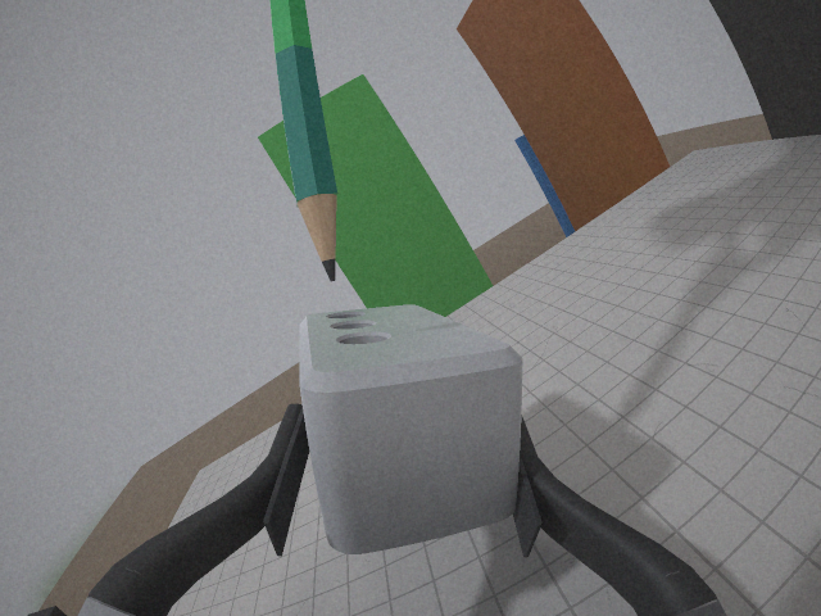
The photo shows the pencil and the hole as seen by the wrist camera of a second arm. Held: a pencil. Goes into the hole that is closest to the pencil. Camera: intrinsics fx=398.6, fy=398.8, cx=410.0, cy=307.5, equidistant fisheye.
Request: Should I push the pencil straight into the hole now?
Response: No. Swing the pencil's back end 8 degrees right and 7 degrees toward the camera, pivoting on its leading end. Shift the pencil 4.9 mm right and 0.5 mm away from the camera. Then slide it straight in.
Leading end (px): (332, 281)
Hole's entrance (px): (363, 337)
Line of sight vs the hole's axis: 78 degrees
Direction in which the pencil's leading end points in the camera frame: [0.21, 0.98, 0.05]
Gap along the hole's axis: 11.1 mm
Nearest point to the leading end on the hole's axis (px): (358, 278)
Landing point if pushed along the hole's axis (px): (337, 340)
